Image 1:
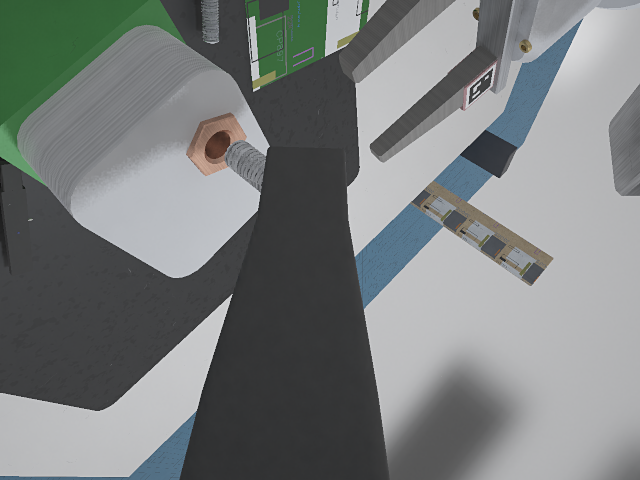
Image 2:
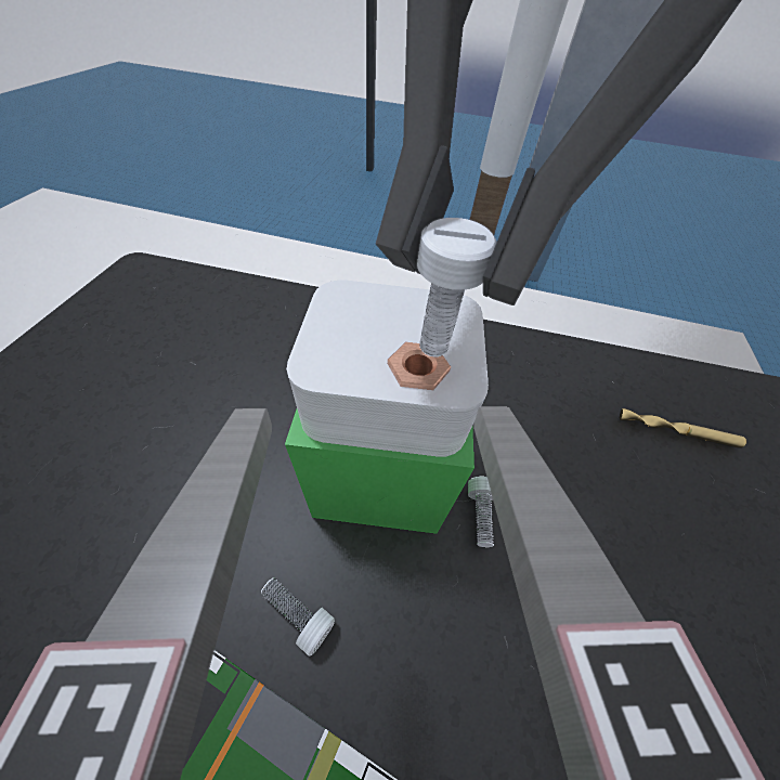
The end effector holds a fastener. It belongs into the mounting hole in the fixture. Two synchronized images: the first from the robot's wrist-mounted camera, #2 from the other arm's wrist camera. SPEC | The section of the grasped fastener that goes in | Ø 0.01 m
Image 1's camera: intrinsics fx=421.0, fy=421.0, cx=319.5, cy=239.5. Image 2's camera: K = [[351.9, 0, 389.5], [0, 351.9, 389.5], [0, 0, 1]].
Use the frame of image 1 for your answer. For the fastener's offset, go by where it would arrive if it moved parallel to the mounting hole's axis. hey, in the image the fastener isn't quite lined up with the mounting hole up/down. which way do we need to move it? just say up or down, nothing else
down

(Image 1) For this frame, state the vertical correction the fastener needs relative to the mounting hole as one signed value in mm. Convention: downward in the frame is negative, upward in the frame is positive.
-1.7 mm

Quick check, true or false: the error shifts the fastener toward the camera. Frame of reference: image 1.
True

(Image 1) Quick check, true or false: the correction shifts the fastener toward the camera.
False
